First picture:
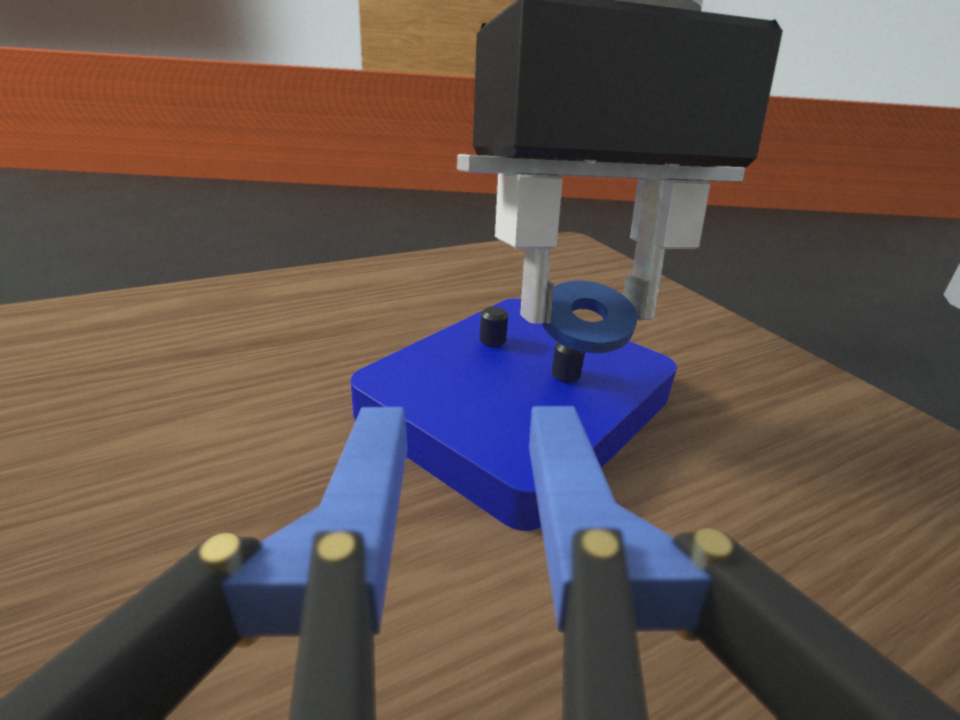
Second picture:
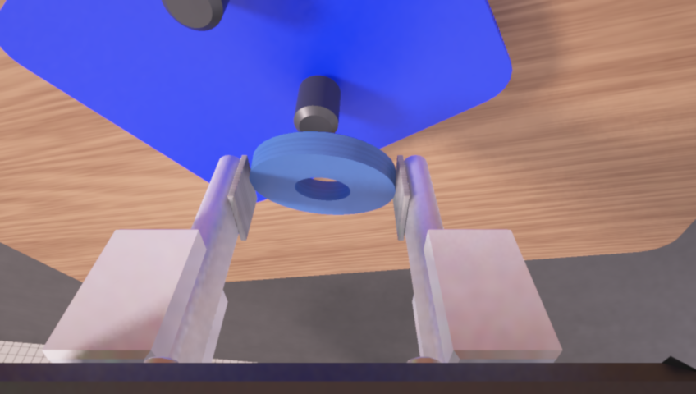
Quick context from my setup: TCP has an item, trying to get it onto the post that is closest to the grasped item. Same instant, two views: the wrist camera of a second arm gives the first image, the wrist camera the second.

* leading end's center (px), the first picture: (586, 320)
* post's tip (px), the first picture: (571, 343)
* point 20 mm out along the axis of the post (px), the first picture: (577, 304)
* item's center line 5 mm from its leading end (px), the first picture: (588, 312)
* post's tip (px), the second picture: (315, 127)
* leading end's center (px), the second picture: (324, 169)
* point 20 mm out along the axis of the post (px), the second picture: (309, 177)
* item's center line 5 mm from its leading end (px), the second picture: (323, 184)
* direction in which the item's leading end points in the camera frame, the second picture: [0.07, -0.92, 0.38]
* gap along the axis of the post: 13.6 mm
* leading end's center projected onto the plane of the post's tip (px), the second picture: (327, 137)
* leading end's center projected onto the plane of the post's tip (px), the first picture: (581, 347)
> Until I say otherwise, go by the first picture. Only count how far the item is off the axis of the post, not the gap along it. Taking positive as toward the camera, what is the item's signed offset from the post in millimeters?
+1.8 mm
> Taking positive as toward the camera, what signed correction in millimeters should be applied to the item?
-1.8 mm
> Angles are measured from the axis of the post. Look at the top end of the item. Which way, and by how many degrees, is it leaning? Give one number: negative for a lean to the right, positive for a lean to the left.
-4°
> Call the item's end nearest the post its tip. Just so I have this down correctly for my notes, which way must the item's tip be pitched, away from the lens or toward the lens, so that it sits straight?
Toward
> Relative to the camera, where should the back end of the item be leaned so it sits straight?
Away from the camera
